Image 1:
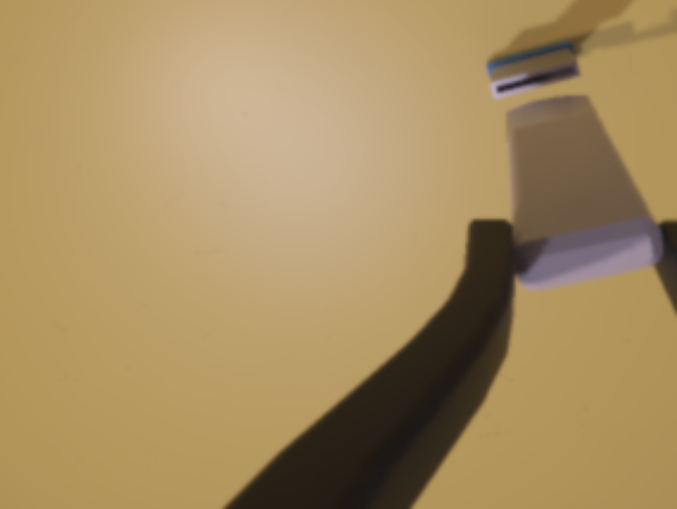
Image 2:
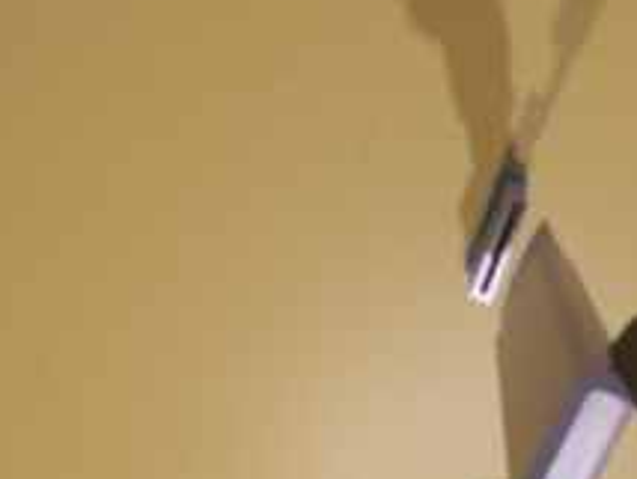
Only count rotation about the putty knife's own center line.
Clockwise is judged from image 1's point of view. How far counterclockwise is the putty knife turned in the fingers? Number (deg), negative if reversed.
13.4
